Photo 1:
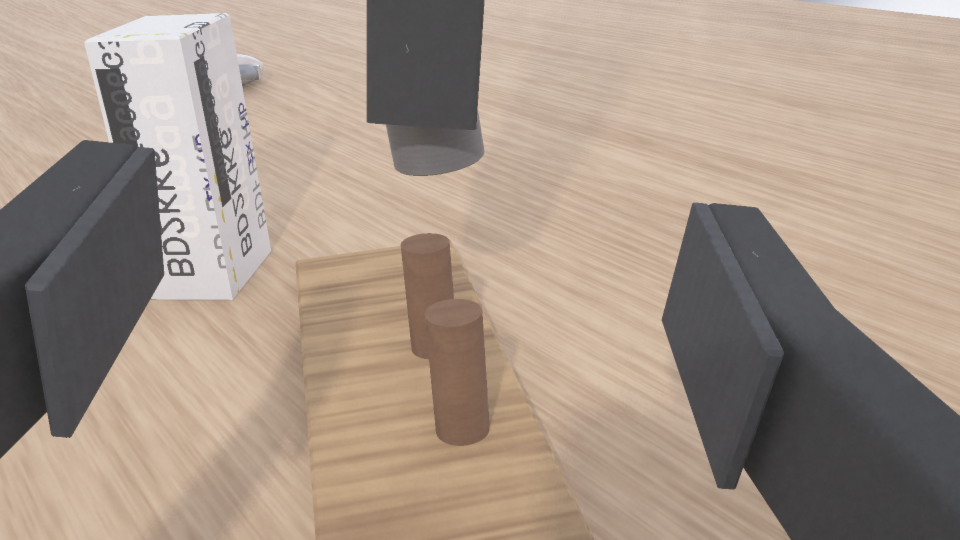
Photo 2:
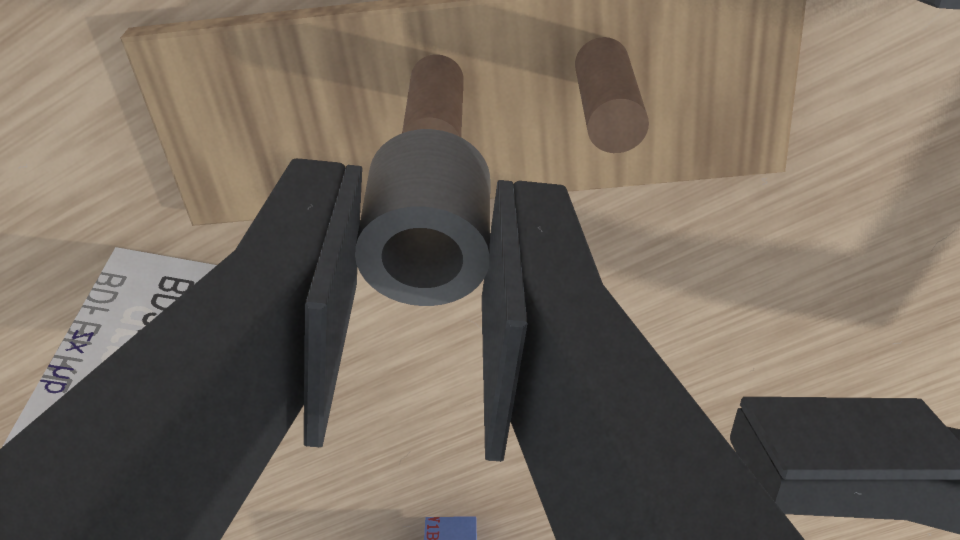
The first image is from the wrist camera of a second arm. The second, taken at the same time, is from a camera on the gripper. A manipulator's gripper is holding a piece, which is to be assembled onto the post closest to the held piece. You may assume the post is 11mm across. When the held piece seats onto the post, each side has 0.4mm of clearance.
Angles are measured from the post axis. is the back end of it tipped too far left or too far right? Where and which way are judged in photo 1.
left
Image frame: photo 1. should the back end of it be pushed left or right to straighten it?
right
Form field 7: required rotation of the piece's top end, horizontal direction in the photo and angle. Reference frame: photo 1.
Right, 5°
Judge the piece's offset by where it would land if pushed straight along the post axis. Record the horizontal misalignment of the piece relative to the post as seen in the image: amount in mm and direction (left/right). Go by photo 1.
5 mm right
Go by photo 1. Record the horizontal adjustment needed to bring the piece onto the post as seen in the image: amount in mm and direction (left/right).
5 mm left
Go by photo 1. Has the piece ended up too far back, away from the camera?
No
